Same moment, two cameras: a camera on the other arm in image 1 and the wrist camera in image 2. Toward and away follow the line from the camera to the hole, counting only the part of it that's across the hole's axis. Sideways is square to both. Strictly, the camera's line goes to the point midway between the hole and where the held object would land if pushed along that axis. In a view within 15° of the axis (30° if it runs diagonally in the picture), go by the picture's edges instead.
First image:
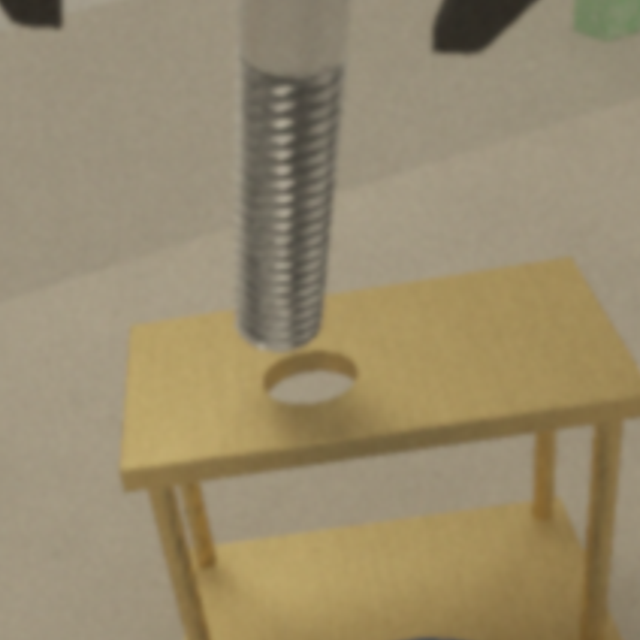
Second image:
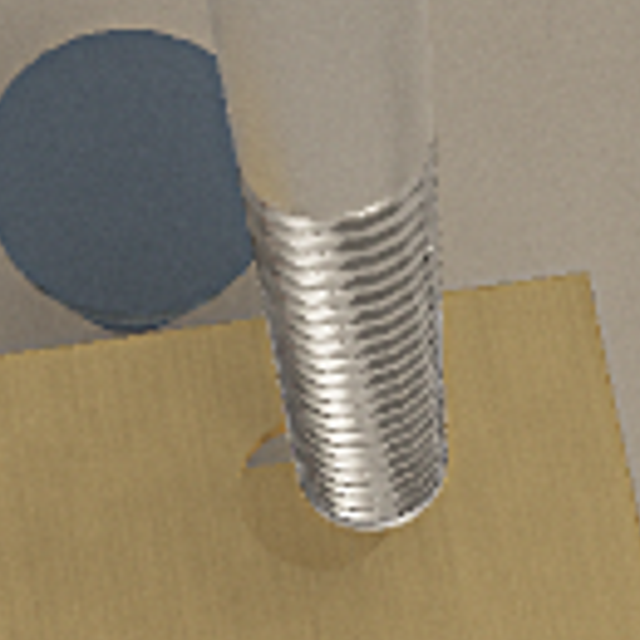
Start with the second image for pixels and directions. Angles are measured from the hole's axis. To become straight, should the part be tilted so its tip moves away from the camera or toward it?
It should be tilted so its tip moves away from the camera.
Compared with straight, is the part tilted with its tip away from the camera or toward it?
It's tilted with its tip toward the camera.
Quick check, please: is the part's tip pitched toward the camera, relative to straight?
Yes
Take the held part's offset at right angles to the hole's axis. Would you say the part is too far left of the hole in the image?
No
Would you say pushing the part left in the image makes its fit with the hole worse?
No
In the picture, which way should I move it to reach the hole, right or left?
left
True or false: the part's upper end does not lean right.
true
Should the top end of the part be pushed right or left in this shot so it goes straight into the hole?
Right.
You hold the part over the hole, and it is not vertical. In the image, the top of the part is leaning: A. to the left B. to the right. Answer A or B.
A
